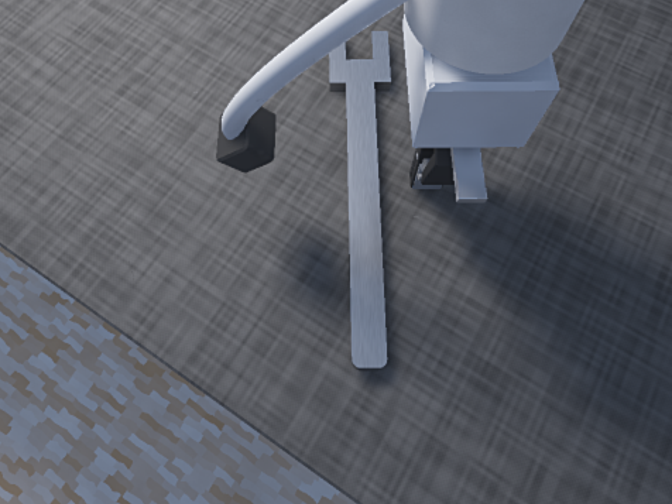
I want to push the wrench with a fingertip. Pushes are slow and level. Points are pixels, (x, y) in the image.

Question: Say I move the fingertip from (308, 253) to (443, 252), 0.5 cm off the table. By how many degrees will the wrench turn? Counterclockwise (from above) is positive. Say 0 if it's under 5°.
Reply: 30

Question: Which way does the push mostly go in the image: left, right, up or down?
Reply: right
